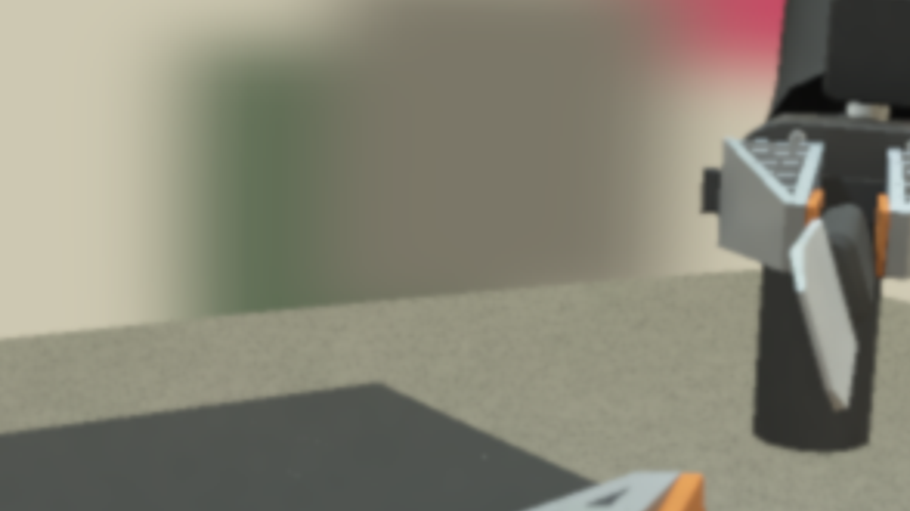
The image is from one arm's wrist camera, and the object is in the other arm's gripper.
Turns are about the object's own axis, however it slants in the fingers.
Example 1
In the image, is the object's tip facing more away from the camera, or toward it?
Toward

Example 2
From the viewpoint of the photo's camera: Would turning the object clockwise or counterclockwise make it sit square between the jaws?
Clockwise
